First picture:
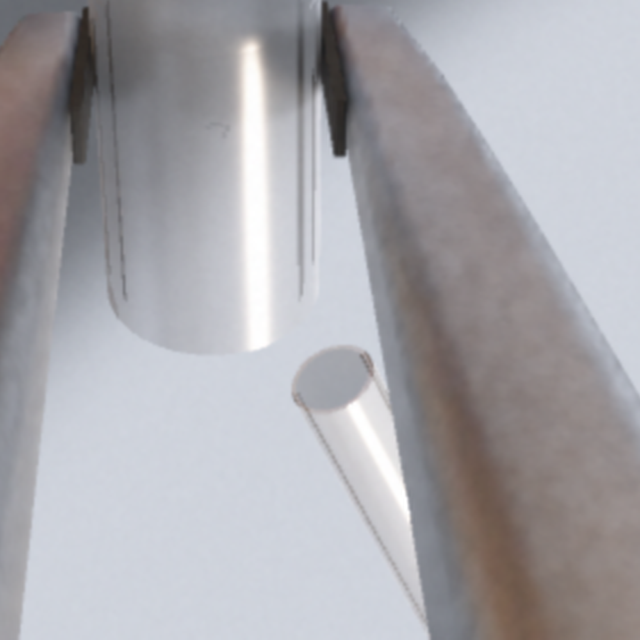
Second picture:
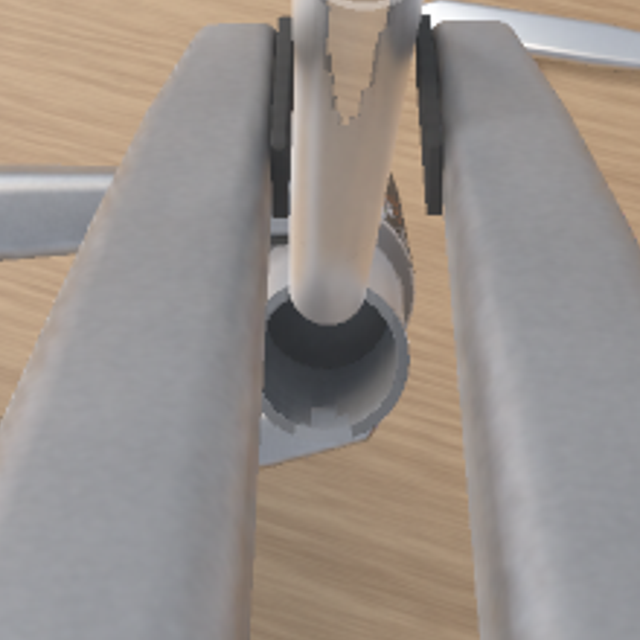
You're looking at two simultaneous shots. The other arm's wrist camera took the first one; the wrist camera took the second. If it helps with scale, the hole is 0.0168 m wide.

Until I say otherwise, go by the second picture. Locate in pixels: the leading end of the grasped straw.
(328, 286)

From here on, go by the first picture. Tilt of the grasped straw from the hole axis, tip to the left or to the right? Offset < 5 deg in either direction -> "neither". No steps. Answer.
Left

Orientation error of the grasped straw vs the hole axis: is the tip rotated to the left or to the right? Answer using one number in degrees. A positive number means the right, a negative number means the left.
-21

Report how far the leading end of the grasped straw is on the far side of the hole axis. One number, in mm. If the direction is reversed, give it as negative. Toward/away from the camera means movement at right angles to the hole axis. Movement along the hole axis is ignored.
1.9

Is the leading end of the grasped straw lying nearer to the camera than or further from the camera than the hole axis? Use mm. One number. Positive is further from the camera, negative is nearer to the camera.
1.9

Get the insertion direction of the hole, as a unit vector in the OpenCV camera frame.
[-0.02, -0.88, -0.48]

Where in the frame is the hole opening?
(213, 283)

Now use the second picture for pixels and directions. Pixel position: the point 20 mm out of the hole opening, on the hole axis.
(325, 403)

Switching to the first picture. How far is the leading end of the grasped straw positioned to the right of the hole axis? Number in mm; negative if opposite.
11.2

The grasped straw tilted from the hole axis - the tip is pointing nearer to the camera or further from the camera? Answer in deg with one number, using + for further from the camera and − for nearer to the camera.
-4

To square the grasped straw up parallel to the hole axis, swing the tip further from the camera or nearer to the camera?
Further

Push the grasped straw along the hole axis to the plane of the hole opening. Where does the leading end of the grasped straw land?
(333, 270)

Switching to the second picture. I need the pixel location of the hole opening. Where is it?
(326, 359)

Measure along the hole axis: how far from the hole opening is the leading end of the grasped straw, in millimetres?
13.4 mm

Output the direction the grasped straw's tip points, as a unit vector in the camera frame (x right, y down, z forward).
[-0.04, 0.32, 0.95]

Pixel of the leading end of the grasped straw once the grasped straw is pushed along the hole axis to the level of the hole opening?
(328, 263)

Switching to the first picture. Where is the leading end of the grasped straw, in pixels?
(332, 378)

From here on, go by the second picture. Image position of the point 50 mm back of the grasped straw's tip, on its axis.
(338, 185)

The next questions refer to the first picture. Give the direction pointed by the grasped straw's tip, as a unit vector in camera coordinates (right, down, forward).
[-0.39, -0.78, -0.50]

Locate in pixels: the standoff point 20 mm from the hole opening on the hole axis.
(217, 443)
